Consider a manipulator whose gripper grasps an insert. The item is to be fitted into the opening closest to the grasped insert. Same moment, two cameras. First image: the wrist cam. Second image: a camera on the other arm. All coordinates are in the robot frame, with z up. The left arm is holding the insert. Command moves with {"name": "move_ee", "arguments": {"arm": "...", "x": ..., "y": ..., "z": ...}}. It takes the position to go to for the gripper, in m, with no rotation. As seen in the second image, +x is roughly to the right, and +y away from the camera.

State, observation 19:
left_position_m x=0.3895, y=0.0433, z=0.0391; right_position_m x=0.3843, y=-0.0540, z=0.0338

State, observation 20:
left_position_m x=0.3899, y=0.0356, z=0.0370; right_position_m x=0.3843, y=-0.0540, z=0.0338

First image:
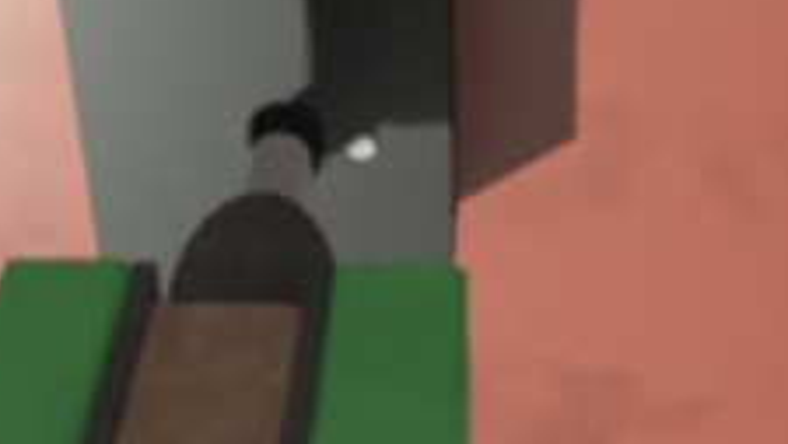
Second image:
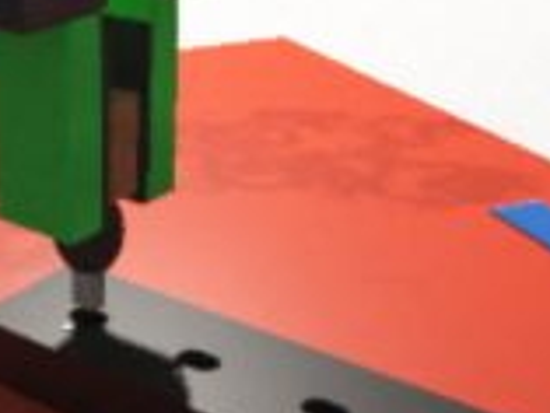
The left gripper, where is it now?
x=0.3899, y=0.0356, z=0.0370
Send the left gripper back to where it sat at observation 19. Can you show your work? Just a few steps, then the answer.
Now at x=0.3899, y=0.0356, z=0.0370
Move by x=-0.0004, y=0.0077, z=0.0021
x: 0.3899 - 0.0004 = 0.3895
y: 0.0356 + 0.0077 = 0.0433
z: 0.0370 + 0.0021 = 0.0391
=> {"name": "move_ee", "arguments": {"arm": "left", "x": 0.3895, "y": 0.0433, "z": 0.0391}}
